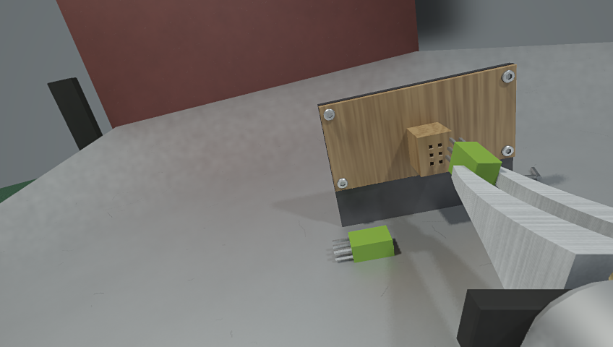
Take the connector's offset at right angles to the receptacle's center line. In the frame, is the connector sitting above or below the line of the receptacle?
Above
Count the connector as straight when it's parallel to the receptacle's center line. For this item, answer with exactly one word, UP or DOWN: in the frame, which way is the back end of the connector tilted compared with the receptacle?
DOWN
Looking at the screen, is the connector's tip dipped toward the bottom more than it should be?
No
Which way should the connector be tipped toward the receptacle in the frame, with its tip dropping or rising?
dropping
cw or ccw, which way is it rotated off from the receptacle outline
cw
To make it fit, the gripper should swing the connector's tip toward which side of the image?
Right
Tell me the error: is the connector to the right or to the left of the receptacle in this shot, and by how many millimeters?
To the right, 6.1 millimeters
